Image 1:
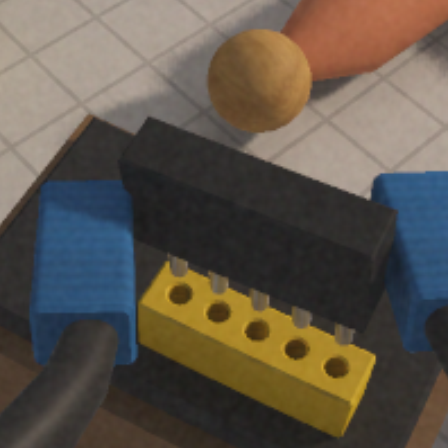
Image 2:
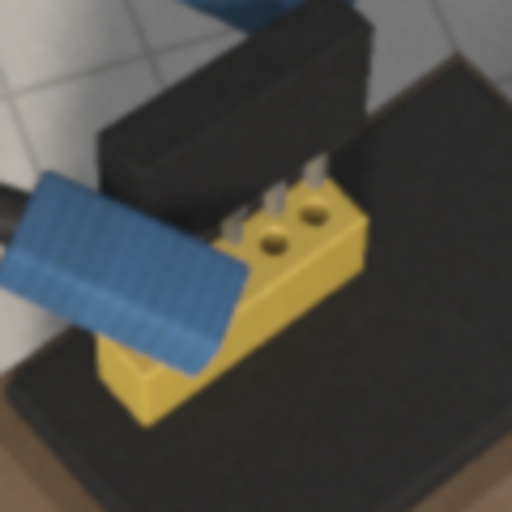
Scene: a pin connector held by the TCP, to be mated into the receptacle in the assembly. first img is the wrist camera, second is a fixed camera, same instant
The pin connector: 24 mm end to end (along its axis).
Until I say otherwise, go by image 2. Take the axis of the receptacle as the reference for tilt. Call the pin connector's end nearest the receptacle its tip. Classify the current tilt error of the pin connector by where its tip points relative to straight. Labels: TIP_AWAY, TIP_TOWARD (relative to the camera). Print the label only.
TIP_TOWARD
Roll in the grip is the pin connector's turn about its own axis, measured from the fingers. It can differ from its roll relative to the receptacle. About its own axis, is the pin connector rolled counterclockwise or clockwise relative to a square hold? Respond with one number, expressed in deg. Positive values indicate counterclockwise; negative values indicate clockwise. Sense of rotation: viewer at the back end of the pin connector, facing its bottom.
-31
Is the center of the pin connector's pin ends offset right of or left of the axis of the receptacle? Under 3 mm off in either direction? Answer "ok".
ok
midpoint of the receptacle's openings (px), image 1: [256, 330]
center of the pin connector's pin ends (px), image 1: [259, 303]
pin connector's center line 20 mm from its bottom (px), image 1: [255, 204]
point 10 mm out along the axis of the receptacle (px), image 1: [262, 286]
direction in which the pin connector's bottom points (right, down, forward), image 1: [0.03, 0.65, 0.76]
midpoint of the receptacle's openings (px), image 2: [233, 271]
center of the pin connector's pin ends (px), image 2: [232, 235]
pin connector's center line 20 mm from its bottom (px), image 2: [237, 102]
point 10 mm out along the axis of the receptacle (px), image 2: [234, 217]
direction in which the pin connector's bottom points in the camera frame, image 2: [-0.06, 0.58, 0.81]
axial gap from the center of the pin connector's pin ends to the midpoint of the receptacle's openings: 6 mm
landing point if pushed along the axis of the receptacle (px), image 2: [232, 270]
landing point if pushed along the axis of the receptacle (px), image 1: [255, 331]
